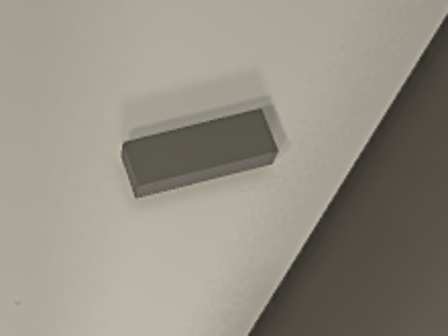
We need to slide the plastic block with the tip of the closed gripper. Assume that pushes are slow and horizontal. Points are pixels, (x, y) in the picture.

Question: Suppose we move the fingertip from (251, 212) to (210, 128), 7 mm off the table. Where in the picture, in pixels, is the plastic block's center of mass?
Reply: (198, 153)

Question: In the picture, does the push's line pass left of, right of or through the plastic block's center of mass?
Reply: Right of it

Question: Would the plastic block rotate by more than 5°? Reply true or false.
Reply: true
